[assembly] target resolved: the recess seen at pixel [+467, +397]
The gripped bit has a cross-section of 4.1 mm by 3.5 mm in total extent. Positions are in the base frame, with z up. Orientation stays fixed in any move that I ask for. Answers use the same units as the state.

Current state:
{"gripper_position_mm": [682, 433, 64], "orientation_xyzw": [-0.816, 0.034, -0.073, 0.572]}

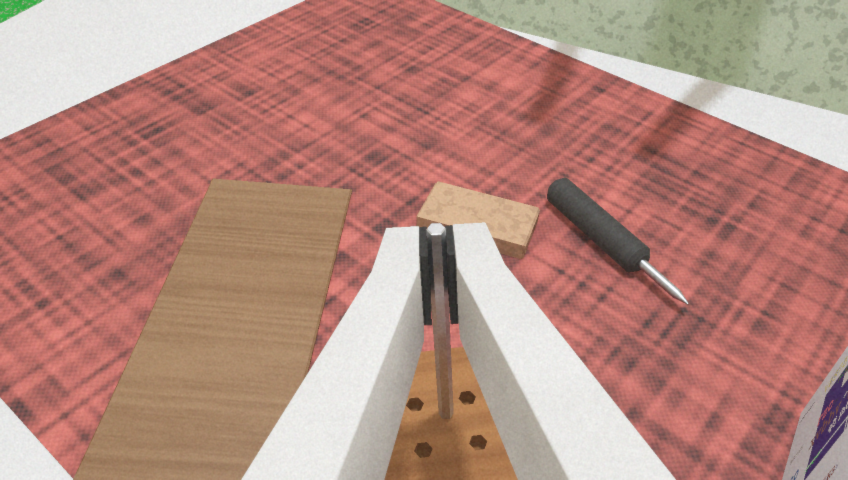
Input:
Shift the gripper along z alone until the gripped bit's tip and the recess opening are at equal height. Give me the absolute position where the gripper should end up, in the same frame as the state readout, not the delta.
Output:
[682, 433, 64]
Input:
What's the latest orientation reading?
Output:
[-0.816, 0.034, -0.073, 0.572]
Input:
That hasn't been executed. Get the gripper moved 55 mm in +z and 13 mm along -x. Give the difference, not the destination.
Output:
[-13, 0, 55]
